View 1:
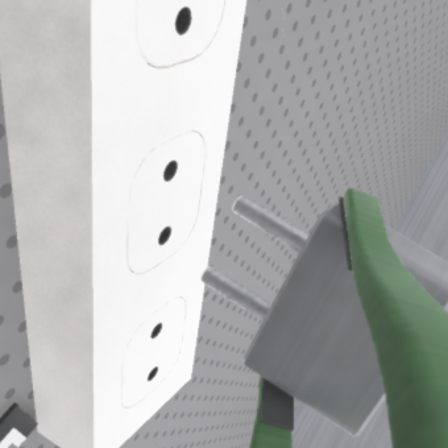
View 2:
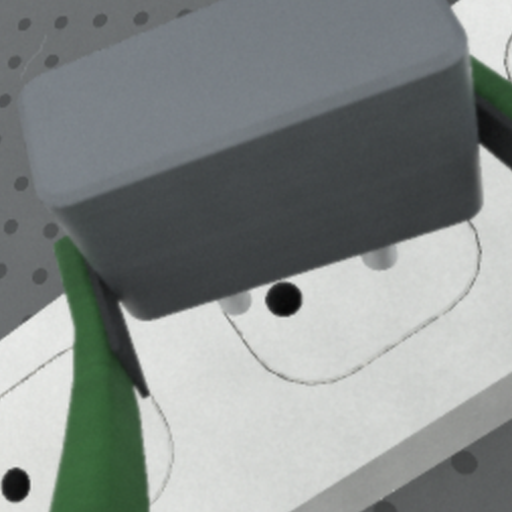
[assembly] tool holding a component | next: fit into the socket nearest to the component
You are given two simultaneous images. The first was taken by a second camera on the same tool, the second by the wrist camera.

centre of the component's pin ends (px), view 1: [220, 238]
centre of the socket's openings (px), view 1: [167, 204]
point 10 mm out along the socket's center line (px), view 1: [200, 221]
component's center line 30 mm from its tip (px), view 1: [333, 309]
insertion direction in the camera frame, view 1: [-0.85, -0.45, 0.27]
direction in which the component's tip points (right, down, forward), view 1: [-0.84, -0.53, 0.13]
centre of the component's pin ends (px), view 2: [306, 280]
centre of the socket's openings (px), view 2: [336, 262]
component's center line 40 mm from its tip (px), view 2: [238, 118]
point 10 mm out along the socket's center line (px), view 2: [319, 241]
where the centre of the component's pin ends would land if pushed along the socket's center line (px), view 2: [344, 320]
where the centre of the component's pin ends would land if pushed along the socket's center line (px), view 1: [147, 201]
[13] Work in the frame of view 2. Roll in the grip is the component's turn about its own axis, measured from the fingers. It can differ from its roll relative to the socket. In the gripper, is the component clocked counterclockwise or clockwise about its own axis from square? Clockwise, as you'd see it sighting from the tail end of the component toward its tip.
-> clockwise
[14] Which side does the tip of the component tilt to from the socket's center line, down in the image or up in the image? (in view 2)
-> down
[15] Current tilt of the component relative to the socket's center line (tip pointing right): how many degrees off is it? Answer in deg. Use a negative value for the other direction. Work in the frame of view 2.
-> -6.3
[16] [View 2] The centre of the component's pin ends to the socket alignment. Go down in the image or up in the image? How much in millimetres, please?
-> up, 8.9 mm
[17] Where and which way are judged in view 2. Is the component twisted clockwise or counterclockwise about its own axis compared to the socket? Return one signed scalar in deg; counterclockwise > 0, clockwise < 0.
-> -15.3
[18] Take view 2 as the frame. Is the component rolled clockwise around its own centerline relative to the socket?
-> yes
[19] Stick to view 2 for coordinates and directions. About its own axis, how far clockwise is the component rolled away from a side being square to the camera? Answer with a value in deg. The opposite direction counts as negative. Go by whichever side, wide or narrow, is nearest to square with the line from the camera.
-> 1.1
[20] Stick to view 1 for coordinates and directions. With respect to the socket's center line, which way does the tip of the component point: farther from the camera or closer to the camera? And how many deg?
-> closer, 8.0 degrees
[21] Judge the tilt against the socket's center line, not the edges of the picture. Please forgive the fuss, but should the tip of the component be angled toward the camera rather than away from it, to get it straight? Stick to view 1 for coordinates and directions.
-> No
